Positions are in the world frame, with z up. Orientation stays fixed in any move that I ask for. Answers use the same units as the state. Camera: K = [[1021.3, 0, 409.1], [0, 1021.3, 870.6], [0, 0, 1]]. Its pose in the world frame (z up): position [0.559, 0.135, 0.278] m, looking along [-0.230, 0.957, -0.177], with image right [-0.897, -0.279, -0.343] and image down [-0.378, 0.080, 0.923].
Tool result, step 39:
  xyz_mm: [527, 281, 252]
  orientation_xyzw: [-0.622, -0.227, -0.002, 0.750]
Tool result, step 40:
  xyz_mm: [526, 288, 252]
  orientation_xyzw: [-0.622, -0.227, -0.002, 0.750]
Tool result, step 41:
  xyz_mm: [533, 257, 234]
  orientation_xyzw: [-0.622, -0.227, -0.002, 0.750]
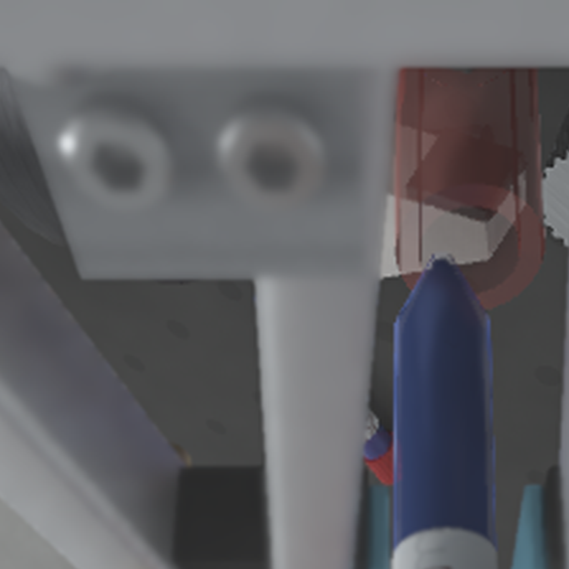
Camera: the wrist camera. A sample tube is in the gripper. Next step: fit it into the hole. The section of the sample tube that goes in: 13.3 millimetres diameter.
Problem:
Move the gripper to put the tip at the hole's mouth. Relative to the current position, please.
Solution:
[-3, -2, -2]
